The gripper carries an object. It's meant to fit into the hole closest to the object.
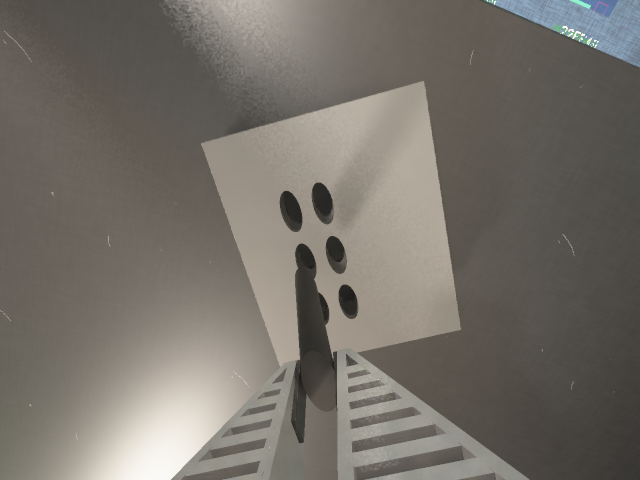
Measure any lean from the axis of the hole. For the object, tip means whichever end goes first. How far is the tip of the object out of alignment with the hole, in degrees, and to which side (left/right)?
5 degrees, left
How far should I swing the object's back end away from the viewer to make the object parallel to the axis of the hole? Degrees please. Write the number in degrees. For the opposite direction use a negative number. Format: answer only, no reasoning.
2
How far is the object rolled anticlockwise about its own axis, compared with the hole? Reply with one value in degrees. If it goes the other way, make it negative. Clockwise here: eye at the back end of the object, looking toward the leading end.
1
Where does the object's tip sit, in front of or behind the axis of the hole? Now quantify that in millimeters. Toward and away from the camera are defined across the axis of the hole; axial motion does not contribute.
Behind, 5.5 mm
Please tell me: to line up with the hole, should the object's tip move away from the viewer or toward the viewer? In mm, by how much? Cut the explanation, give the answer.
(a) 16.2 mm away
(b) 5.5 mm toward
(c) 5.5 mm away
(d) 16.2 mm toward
b
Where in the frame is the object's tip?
[306, 287]
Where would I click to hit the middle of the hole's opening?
[305, 262]
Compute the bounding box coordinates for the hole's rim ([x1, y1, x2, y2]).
[295, 243, 316, 281]
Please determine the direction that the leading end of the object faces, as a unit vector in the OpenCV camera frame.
[-0.10, -0.27, 0.96]
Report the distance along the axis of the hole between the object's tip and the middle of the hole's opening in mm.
20.9 mm
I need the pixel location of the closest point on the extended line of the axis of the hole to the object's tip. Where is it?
[304, 277]
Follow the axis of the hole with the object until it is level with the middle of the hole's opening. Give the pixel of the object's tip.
[307, 271]
